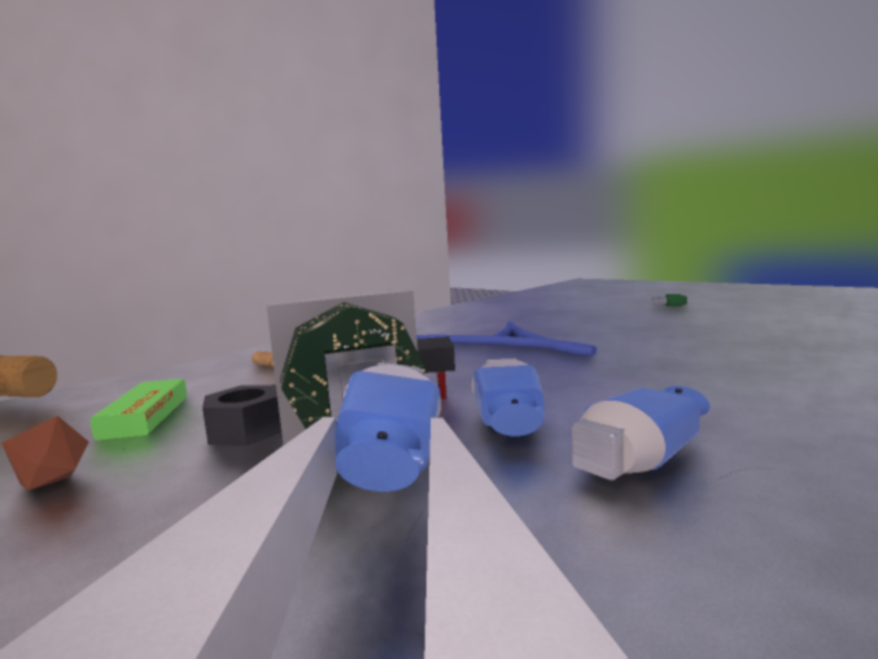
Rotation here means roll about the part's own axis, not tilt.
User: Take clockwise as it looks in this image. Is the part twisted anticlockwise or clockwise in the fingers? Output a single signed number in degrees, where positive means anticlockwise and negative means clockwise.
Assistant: -8

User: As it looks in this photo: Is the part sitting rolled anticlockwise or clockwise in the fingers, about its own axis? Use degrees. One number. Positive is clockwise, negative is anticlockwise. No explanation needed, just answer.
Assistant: 8

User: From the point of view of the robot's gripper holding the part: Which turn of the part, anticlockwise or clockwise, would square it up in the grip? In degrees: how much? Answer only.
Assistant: Anticlockwise, 8°

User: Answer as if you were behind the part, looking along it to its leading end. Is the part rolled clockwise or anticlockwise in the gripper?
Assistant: Clockwise
